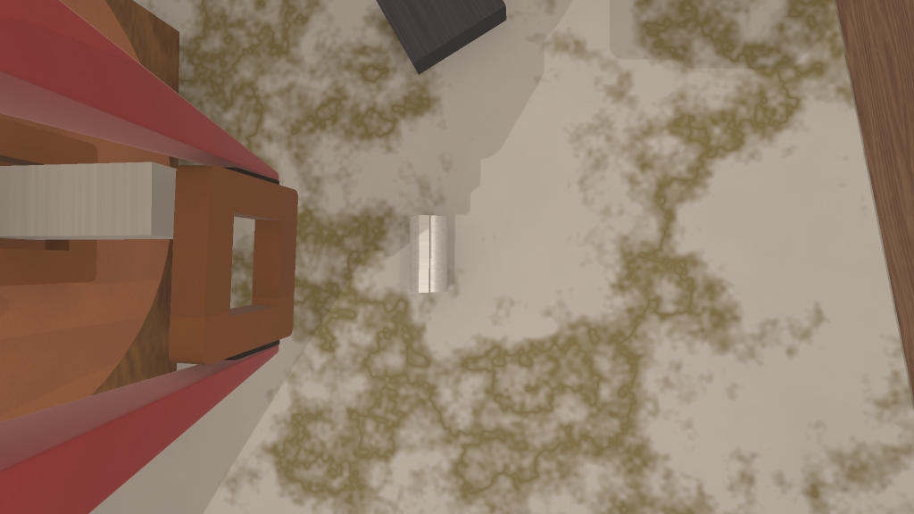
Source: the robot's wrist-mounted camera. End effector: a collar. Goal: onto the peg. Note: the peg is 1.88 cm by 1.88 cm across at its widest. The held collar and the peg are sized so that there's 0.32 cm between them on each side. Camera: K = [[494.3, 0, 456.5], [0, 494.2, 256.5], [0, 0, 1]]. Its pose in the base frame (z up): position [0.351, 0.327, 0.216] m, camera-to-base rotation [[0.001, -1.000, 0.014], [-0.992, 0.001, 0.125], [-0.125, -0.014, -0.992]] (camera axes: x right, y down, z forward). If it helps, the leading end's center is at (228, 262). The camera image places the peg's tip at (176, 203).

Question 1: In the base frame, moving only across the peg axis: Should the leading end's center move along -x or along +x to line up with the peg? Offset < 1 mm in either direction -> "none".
+x

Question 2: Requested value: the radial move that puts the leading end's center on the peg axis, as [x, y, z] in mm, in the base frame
[16.3, 0.0, 0.2]

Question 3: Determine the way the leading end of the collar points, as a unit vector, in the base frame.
[0.04, 1.00, 0.01]

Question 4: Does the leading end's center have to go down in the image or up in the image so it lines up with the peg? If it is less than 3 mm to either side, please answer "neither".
Up

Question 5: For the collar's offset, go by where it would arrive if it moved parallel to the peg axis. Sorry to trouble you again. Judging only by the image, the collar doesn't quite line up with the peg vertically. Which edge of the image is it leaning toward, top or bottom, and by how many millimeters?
Bottom, 16.3 mm

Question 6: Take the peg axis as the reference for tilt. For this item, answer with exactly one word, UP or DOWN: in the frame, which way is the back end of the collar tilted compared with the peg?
DOWN

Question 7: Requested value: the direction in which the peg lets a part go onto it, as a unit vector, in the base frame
[0.00, 1.00, 0.00]

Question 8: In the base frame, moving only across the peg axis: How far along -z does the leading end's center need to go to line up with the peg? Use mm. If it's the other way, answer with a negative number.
-0.2

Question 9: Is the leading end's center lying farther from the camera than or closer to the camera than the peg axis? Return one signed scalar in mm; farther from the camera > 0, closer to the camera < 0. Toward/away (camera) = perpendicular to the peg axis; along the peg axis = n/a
-0.9

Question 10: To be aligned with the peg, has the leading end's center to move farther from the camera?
Yes

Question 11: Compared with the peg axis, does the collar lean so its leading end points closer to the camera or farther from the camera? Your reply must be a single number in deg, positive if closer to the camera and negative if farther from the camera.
1

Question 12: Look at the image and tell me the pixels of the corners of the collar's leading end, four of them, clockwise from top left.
(175, 162), (272, 189), (267, 333), (167, 364)

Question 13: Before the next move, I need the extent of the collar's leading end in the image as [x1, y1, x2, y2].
[167, 162, 272, 364]

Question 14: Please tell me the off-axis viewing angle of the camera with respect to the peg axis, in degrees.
53°

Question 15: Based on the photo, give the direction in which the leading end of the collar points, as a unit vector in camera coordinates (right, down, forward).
[-0.99, -0.04, 0.11]

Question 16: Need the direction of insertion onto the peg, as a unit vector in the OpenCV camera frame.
[-0.99, 0.00, 0.13]

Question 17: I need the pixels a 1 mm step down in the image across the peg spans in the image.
3.7

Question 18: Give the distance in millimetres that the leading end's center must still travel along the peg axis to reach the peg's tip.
15.3 mm

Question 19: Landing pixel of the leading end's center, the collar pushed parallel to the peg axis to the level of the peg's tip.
(176, 262)
